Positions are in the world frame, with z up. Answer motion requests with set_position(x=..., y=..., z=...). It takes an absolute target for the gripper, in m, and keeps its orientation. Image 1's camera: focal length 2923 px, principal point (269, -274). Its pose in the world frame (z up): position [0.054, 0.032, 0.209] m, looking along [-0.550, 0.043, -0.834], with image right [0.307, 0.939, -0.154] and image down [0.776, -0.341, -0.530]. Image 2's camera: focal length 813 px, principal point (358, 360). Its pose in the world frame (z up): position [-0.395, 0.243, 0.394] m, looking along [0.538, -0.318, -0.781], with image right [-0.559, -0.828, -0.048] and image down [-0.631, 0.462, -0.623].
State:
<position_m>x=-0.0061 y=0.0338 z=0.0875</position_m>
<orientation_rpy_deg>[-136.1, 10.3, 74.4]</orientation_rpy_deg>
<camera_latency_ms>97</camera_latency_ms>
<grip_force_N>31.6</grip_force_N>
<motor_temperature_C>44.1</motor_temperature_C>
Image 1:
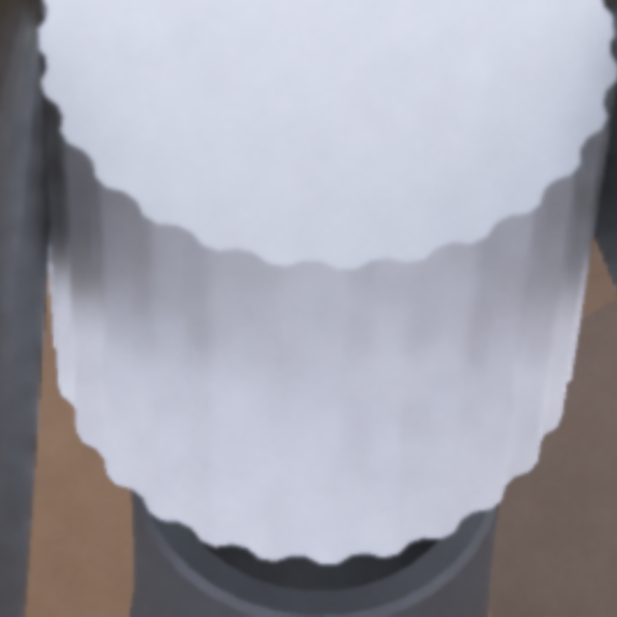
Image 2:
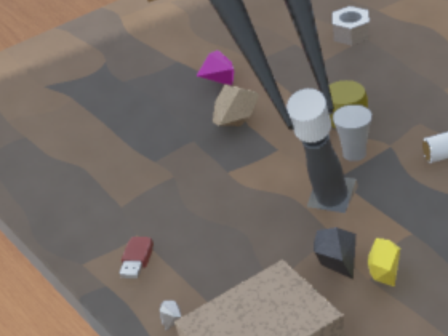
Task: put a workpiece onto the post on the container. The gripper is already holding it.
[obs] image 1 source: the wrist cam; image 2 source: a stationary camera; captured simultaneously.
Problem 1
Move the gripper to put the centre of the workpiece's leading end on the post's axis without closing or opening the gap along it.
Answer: set_position(x=-0.0060, y=0.0342, z=0.0874)
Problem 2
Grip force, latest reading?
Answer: 31.6 N
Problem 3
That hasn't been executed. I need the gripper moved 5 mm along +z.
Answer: set_position(x=-0.0061, y=0.0338, z=0.0925)
